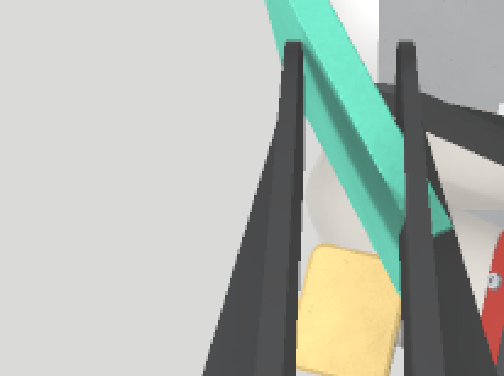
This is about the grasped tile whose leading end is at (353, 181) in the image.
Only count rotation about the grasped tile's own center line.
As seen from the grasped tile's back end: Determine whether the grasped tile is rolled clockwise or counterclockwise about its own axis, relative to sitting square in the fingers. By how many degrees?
Counterclockwise, 27 degrees
